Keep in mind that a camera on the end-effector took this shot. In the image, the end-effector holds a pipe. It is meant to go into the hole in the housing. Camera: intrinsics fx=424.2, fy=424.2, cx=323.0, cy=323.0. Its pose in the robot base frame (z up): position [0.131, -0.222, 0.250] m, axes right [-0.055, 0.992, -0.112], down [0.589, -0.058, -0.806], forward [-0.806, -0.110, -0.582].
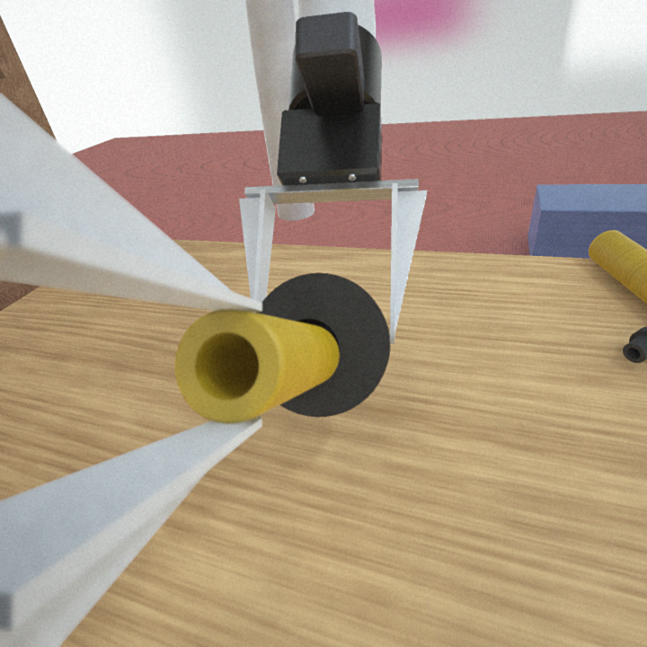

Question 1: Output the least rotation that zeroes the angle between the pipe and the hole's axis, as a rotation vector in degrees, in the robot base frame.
[0, 0, 0]
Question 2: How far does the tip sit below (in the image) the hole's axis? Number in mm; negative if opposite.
2.9
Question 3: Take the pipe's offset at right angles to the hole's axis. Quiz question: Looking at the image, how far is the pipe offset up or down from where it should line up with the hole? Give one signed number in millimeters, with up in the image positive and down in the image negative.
-2.9 mm
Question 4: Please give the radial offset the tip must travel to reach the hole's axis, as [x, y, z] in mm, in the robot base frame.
[-1.9, -1.0, 2.2]
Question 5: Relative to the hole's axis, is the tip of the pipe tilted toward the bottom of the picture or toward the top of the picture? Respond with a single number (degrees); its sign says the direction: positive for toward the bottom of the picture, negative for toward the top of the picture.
0.2
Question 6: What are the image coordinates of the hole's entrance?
(307, 350)
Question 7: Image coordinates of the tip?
(309, 355)
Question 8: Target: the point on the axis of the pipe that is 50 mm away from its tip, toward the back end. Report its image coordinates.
(288, 357)
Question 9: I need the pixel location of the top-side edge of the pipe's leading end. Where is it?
(309, 325)
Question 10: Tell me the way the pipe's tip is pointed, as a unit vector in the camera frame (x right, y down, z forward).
[0.17, 0.05, 0.98]
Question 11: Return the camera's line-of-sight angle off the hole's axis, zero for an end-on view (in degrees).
12.1°
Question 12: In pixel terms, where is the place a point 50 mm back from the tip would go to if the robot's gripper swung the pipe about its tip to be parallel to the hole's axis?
(288, 358)
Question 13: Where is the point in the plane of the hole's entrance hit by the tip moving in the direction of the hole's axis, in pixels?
(309, 355)
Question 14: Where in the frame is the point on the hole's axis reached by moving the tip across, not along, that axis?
(307, 350)
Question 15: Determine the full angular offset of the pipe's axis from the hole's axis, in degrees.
0.2°
